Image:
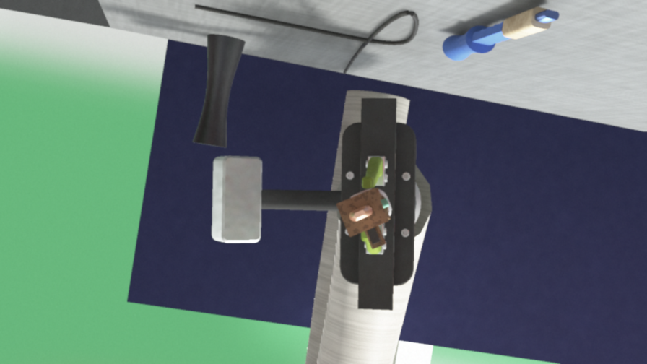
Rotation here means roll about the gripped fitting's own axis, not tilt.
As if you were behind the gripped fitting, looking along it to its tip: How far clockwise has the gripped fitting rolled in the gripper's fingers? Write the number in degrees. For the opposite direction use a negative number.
23.7
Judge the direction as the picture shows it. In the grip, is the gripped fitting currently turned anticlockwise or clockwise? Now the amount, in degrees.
anticlockwise, 23.7°
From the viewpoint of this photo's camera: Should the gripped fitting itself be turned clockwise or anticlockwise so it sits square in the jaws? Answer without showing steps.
clockwise
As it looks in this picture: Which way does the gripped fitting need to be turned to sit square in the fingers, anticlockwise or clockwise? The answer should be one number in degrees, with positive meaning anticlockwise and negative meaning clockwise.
-23.7
